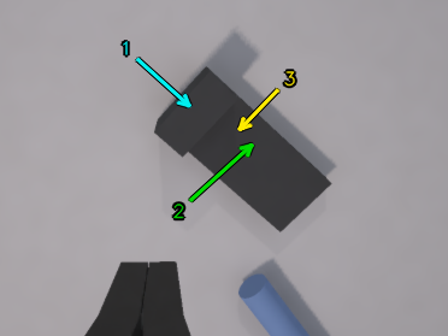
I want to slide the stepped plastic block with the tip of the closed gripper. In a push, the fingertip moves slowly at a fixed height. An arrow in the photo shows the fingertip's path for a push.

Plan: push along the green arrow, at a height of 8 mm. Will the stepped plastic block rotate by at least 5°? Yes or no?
Yes
